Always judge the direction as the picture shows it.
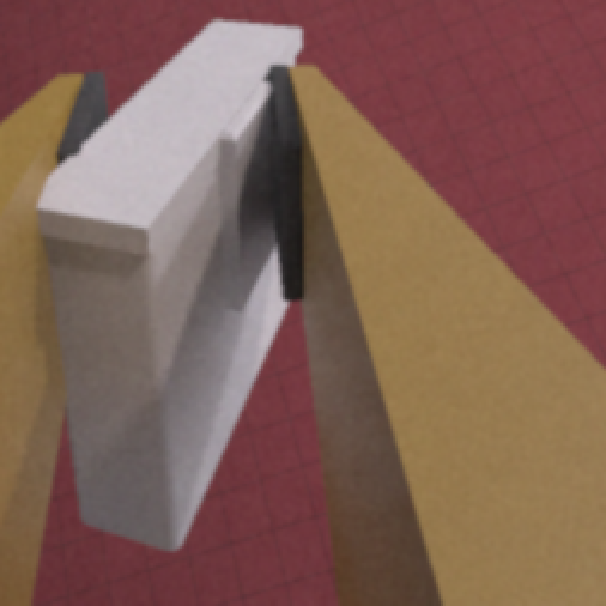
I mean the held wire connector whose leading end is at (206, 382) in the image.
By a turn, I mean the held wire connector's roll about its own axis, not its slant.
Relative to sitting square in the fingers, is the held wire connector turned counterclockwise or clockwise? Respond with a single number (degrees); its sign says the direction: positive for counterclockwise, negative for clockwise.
-21
